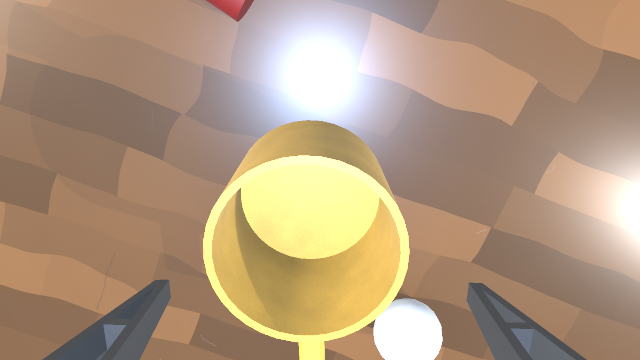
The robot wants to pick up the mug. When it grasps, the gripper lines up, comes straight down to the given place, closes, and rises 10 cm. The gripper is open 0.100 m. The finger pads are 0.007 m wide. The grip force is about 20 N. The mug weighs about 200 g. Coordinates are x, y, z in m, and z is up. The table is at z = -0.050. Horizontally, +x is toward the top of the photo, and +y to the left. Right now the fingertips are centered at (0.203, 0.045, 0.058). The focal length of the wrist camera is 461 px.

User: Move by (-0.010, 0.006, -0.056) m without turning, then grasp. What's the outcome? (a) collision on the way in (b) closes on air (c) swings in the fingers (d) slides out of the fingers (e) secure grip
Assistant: e
